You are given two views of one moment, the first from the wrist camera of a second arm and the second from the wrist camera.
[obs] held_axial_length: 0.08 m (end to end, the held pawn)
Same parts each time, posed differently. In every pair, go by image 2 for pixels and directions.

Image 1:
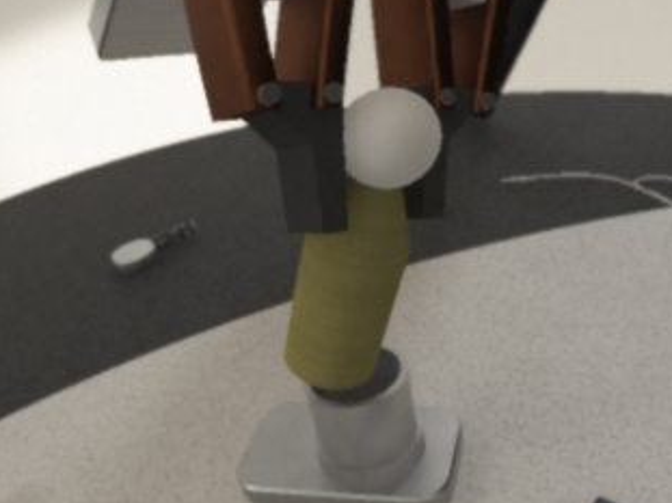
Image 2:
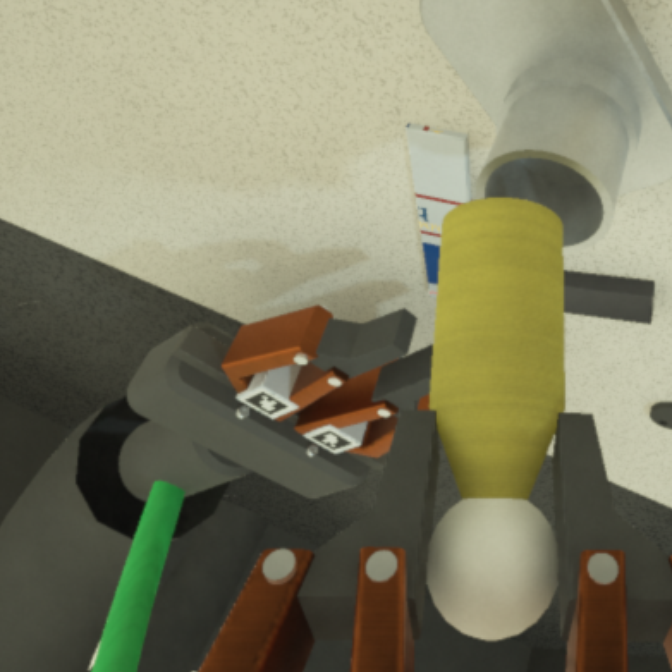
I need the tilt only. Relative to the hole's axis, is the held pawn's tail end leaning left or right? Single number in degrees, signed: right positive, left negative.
+17
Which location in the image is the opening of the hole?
[543, 205]

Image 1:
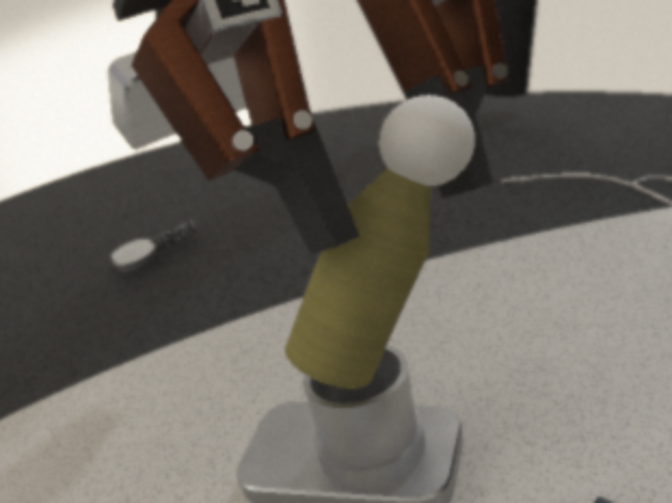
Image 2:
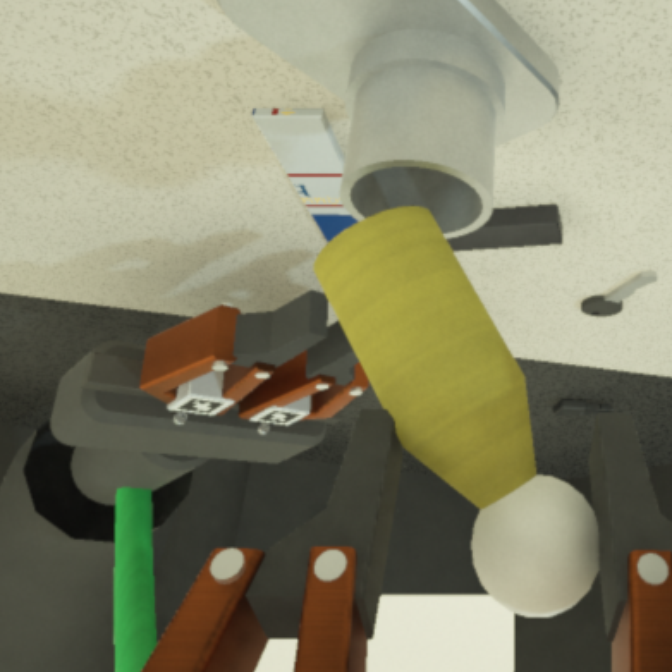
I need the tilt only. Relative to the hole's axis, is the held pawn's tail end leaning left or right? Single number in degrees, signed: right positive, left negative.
+32
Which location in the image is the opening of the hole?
[417, 203]

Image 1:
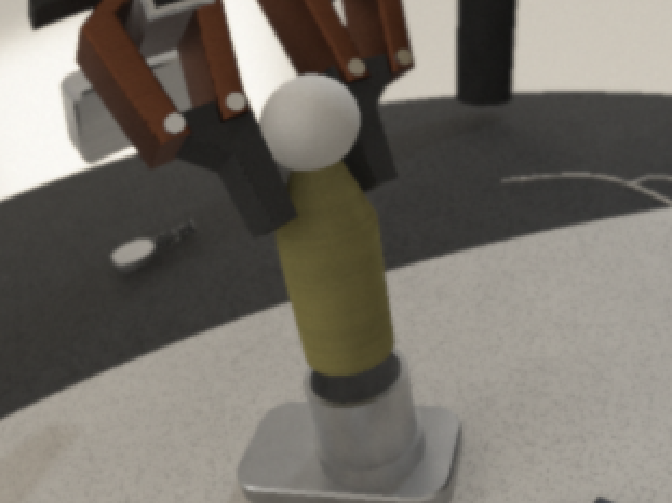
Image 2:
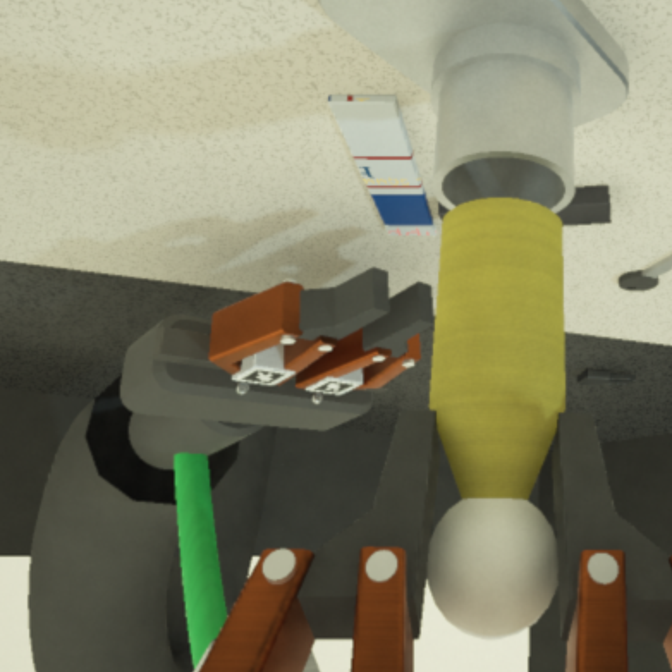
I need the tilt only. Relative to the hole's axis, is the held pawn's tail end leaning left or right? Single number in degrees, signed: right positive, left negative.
0
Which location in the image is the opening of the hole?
[503, 190]

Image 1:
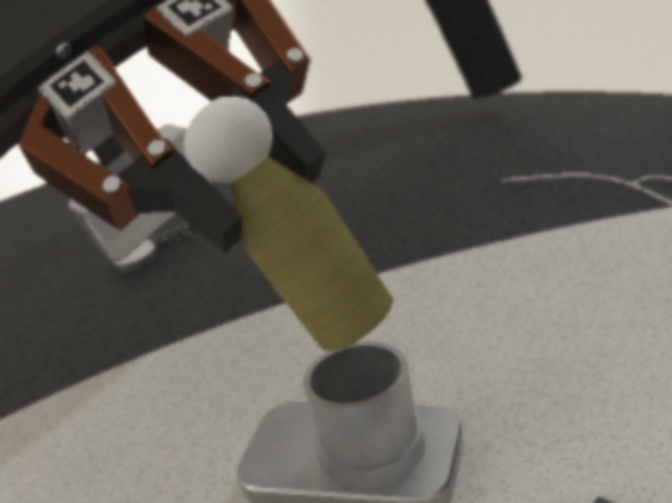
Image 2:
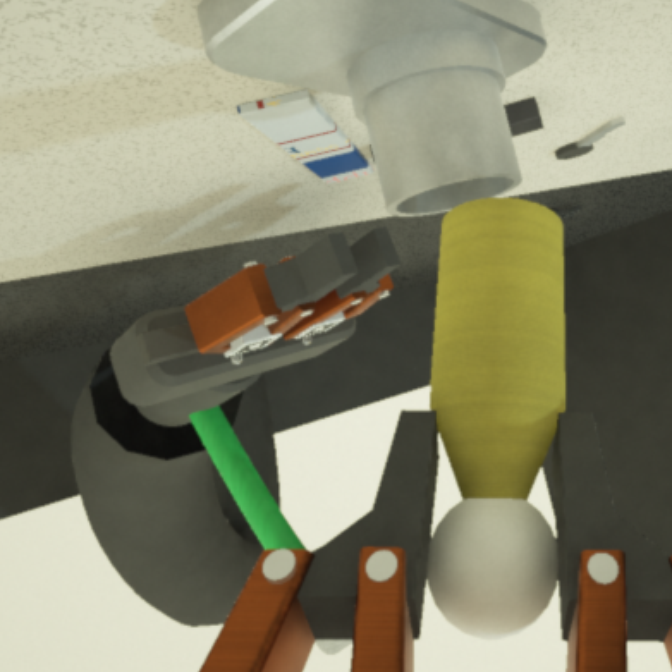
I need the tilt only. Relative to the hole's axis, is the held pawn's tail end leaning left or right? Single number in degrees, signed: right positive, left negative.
-15
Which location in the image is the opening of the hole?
[455, 196]
